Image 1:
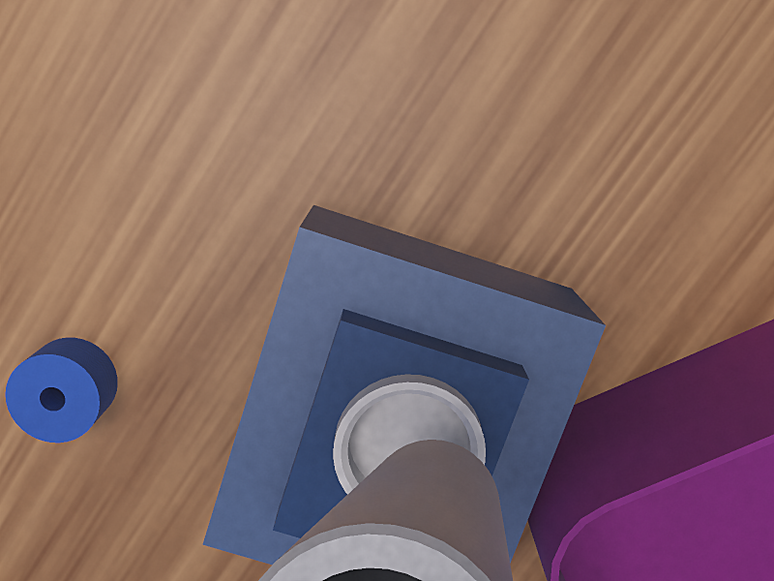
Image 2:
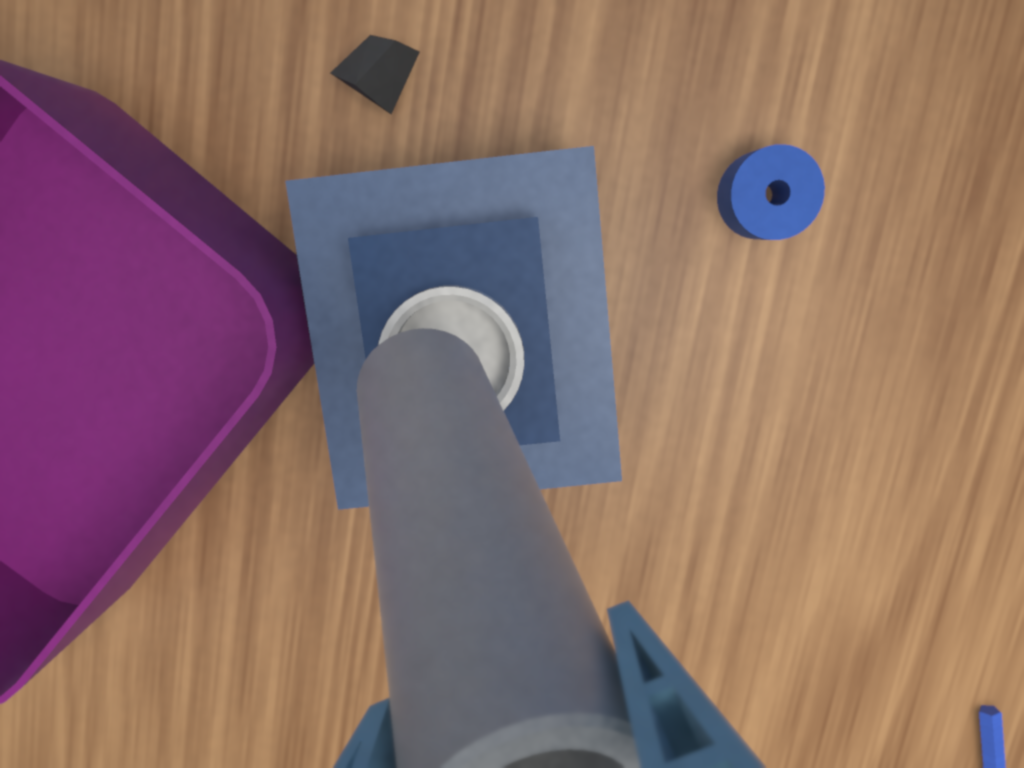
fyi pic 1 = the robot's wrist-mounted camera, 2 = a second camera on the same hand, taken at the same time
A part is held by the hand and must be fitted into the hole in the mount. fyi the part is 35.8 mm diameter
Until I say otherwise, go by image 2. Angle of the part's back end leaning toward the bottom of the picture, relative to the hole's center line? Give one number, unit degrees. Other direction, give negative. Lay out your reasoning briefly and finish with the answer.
Tip at (422, 388)
50 mm back along its center line: (449, 486)
If it were straight, that would be at (393, 434)
The difference has a component of 55.8 px toward the bottom of the picture
At about 4.41 px/mm, that's 55.8 / 4.41 = 12.7 mm
Its back end leans asin(12.7 / 50) = 15° that way, so its tip points toward the top of the picture
Answer: 15
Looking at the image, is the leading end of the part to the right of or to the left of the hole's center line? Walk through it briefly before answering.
Tip at (422, 388), hole at (450, 360)
Gap along the axis ≈ 33.3 mm
Pushed straight in, it lands at (434, 367)
Its miss has a component of 15.7 px to the left
Scale that way ≈ 3.12 px/mm
Offset = 15.7 / 3.12 = 5.0 mm
Answer: Left
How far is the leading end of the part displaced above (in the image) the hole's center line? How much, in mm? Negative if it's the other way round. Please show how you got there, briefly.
Tip at (422, 388), hole at (450, 360)
Gap along the axis ≈ 33.3 mm
Pushed straight in, it lands at (434, 367)
Its miss has a component of 6.9 px toward the bottom of the picture
Scale that way ≈ 3.08 px/mm
Offset = 6.9 / 3.08 = 2.2 mm
Answer: -2.2
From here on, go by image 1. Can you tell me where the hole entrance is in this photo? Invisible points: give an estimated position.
(409, 454)
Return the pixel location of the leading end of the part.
(433, 506)
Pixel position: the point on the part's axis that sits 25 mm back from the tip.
(427, 523)
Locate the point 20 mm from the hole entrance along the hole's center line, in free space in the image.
(411, 484)
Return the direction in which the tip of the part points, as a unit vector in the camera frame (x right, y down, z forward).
[0.11, 0.10, 0.99]
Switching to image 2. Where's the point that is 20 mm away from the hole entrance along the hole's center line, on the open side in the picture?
(444, 371)
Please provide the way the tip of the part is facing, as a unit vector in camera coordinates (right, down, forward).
[-0.22, -0.43, 0.87]
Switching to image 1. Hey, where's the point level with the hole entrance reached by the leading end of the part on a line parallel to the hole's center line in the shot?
(427, 454)
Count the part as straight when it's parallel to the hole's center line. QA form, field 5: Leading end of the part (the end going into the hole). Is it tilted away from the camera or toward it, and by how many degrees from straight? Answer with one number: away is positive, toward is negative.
20°
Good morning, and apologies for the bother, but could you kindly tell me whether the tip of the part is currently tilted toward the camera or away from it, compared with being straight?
Away
